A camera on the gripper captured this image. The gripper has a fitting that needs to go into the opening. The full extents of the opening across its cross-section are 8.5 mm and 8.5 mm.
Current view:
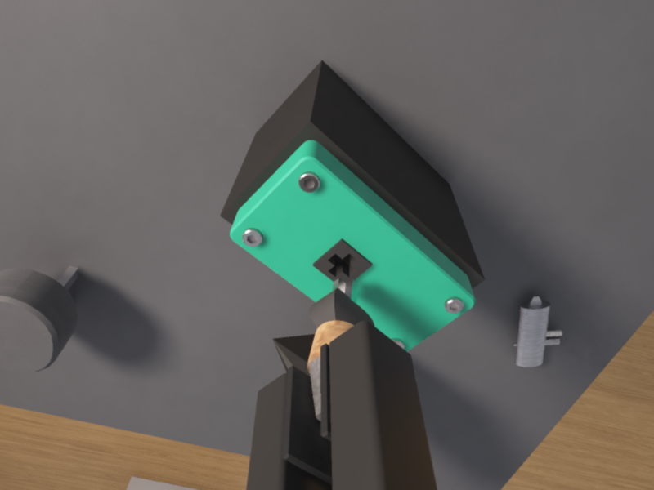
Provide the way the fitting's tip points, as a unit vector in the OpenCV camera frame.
[0.10, -0.58, 0.81]
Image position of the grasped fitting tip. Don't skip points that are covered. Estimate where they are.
[345, 287]
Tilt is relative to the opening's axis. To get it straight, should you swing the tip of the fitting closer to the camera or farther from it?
farther
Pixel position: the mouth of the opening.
[342, 265]
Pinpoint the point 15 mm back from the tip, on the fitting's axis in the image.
[341, 325]
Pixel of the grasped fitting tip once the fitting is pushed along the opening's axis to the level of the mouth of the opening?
[345, 277]
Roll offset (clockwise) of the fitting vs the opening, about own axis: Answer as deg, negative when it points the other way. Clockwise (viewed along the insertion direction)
3
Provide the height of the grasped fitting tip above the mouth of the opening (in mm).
4.5 mm
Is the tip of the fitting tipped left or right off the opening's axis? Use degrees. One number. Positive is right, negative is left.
3
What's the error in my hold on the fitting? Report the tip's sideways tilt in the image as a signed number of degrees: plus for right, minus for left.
3°
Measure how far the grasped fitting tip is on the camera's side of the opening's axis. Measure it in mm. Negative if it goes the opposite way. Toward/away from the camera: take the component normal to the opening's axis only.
-4.1
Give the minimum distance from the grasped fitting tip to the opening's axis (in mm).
4.2 mm
